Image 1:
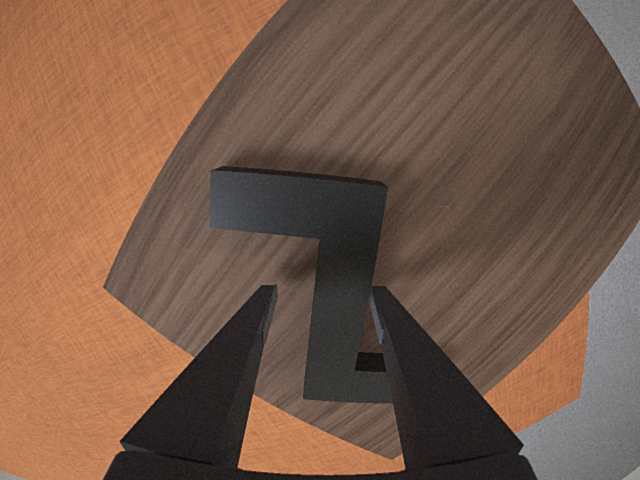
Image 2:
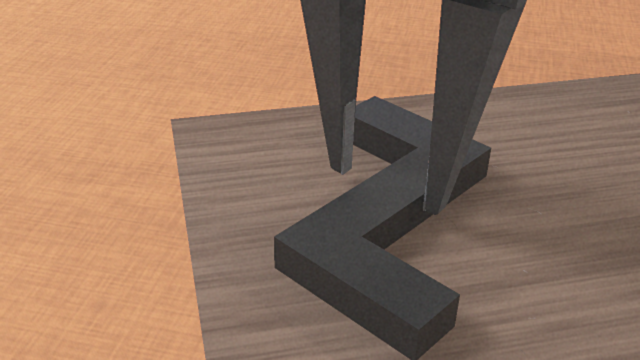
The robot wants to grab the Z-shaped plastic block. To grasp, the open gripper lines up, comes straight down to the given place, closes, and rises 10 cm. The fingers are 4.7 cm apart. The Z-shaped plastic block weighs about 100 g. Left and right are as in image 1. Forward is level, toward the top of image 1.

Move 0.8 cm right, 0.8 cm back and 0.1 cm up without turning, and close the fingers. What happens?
It's held firmly, and lifts cleanly.

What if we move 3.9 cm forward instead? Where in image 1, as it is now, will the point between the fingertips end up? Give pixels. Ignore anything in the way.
(323, 216)
